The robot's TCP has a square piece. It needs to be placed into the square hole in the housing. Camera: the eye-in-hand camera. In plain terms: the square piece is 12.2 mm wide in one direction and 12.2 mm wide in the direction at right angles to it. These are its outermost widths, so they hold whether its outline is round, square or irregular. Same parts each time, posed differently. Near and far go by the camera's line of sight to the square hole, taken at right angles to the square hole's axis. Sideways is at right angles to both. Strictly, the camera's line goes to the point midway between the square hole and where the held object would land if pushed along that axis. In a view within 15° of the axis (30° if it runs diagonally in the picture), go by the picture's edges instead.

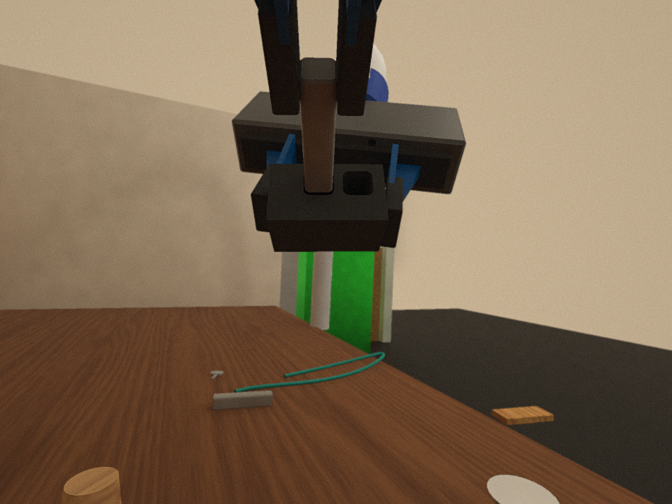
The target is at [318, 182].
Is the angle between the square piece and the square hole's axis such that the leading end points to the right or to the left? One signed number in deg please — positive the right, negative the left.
0

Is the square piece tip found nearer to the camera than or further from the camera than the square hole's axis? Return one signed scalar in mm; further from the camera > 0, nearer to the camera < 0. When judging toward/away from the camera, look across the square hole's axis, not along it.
0.0

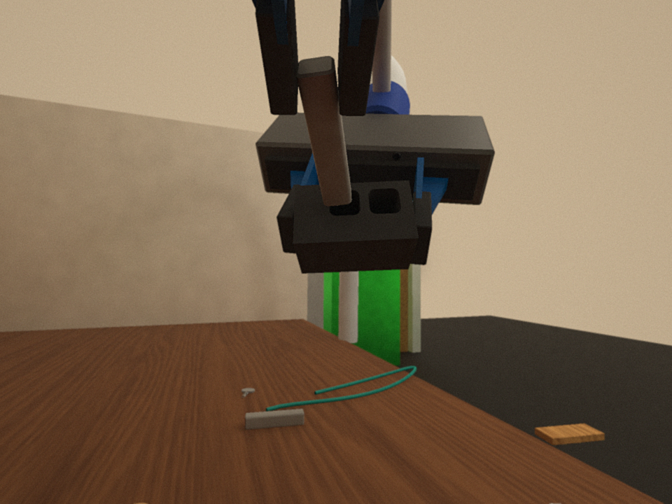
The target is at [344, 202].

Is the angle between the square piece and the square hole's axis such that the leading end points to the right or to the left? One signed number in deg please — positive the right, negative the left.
5

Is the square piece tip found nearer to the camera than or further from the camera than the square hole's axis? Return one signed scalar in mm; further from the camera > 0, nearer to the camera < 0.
0.4

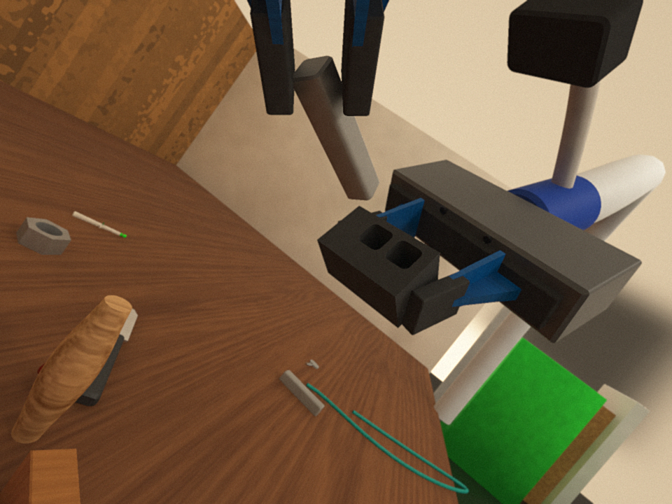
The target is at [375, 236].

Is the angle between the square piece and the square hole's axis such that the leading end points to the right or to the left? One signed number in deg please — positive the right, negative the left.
11

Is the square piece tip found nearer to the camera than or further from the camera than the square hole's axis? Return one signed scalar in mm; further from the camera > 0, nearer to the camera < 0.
0.5

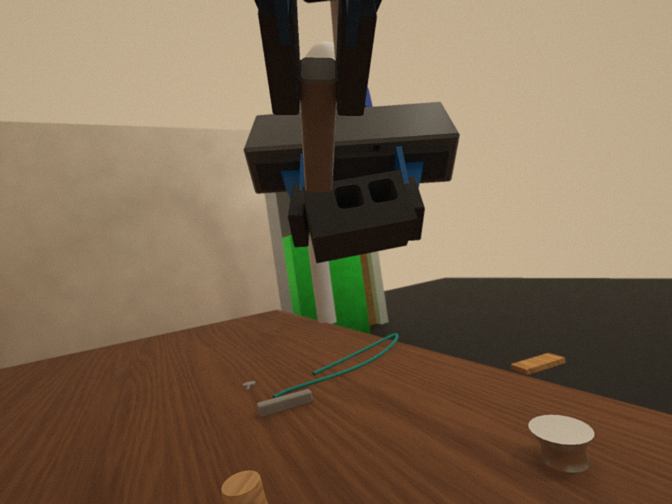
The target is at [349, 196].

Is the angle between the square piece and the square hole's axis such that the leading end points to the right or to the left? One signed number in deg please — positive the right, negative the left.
-2

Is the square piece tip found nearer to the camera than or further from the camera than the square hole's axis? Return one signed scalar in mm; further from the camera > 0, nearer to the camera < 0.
-6.2

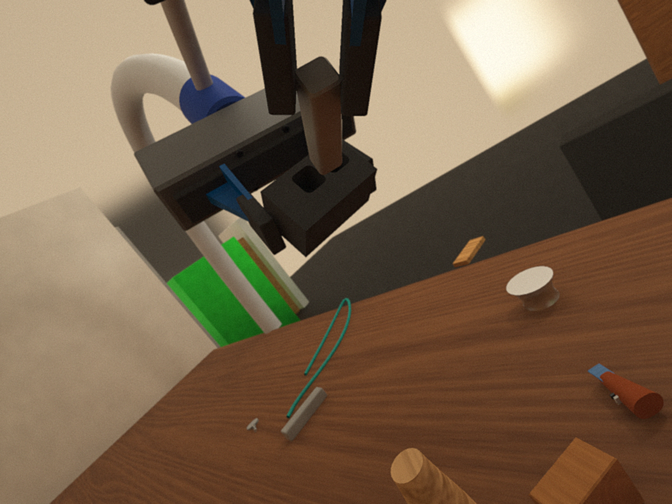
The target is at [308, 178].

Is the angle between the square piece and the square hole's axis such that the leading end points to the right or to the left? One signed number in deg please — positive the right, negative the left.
5

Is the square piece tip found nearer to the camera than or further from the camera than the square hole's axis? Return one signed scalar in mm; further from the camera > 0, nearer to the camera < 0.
-0.2

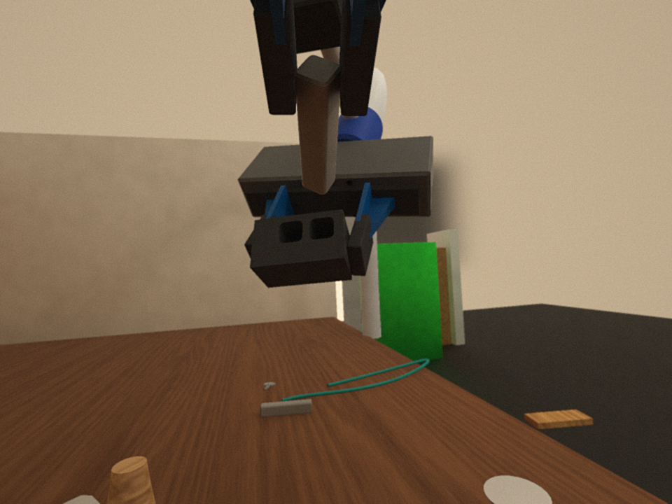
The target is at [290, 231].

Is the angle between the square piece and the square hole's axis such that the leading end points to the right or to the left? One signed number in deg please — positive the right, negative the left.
-11

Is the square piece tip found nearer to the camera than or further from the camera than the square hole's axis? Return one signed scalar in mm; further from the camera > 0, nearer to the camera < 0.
-10.1

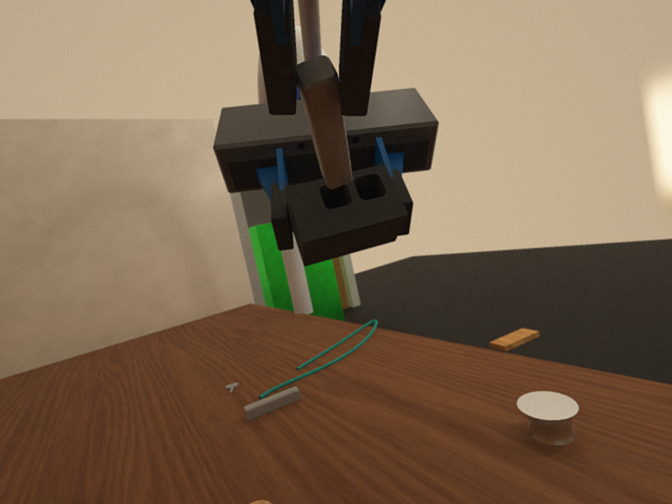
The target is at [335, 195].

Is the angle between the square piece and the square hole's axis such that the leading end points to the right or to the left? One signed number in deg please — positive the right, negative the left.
11

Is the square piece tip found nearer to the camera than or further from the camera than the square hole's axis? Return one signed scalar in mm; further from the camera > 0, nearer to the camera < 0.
2.4

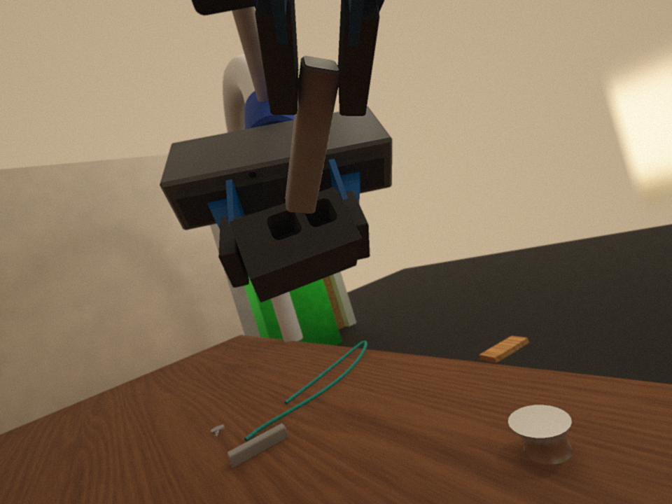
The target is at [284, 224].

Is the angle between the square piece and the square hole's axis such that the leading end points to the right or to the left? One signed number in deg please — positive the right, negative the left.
-12
